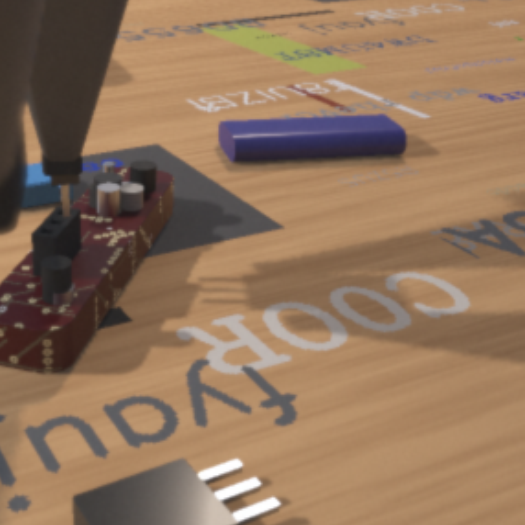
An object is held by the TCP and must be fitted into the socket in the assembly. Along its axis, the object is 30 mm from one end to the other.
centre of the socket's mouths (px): (56, 221)
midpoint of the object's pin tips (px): (64, 203)
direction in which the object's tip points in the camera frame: [0.03, 0.84, 0.54]
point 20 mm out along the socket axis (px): (54, 136)
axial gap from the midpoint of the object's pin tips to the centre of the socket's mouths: 2.5 mm
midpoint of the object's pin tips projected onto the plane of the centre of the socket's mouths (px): (64, 213)
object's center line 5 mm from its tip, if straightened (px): (64, 183)
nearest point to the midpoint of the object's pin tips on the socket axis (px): (56, 211)

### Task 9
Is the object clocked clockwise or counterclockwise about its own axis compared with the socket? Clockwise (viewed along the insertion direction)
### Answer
counterclockwise

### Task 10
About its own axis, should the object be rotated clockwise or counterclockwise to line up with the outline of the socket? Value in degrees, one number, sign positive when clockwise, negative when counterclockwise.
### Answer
26

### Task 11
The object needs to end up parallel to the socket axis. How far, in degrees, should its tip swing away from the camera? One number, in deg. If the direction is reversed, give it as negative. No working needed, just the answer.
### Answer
-7

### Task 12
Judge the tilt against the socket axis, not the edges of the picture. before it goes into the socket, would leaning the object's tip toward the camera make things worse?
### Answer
no

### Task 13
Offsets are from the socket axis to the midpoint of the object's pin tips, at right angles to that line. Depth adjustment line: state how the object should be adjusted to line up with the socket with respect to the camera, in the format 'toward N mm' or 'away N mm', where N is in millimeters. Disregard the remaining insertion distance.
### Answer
toward 4.0 mm

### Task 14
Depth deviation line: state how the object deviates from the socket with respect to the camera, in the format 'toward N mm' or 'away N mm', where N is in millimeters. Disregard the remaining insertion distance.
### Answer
away 4.0 mm
